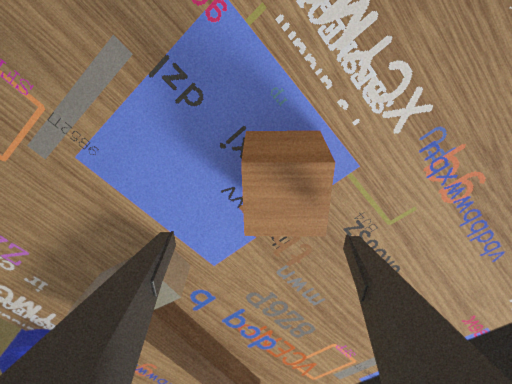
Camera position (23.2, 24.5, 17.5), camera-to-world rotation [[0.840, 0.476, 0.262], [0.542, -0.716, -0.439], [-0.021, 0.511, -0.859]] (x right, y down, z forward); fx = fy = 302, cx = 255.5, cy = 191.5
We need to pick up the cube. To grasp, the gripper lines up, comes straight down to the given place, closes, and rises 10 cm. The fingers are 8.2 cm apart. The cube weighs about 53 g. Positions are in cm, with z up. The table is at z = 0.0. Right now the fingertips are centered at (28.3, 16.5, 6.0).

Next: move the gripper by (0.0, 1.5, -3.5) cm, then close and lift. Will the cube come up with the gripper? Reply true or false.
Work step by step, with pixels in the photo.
Open fingertips: (201, 180) and (348, 183)
Their height above the table: 2.6 cm
Way in: clear.
The fingers overlap it by 1.9 cm from their tips.
Width at the pads: 4.4 cm
Once gripped, the pads press on it head-on.
Weight: about 53 g
Center of mass: (283, 181), 0.1 cm horizontally from the middle of where it's gripped
The pads can hold that.
Answer: true

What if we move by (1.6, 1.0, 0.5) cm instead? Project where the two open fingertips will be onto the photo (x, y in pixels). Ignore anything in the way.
(212, 246) and (388, 250)

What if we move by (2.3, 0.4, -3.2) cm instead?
(227, 215) and (366, 217)
